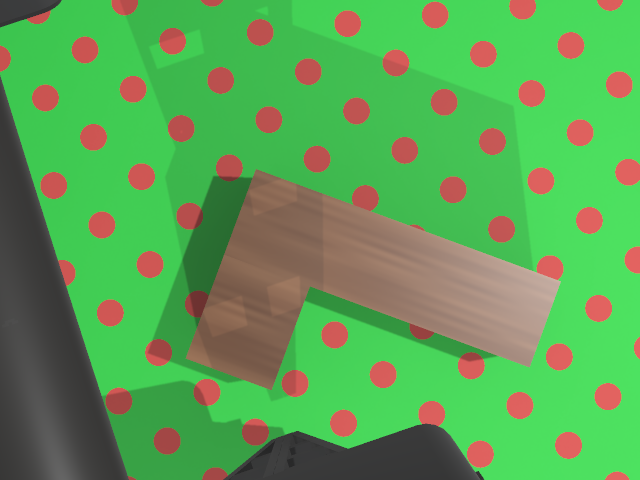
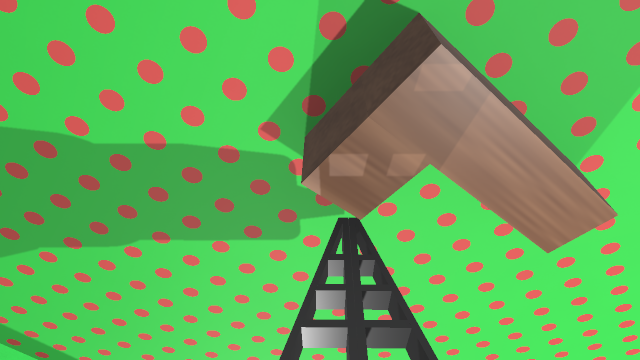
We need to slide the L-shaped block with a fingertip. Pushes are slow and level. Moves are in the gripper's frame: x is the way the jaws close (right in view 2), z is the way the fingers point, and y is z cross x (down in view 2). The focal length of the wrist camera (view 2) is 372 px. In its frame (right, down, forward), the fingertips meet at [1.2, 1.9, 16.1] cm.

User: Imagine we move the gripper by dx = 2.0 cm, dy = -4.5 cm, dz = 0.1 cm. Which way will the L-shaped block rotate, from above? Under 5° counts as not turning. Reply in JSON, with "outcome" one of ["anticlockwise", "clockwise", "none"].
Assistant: {"outcome": "clockwise"}

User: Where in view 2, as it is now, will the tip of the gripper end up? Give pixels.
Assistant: [408, 135]

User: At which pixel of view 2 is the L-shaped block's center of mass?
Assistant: [457, 146]

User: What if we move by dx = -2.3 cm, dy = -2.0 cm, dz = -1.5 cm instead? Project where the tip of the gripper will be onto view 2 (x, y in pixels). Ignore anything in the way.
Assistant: [289, 217]

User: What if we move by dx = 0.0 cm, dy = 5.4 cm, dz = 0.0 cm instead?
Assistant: [344, 294]

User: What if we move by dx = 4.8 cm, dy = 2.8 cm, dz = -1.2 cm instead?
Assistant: [451, 285]
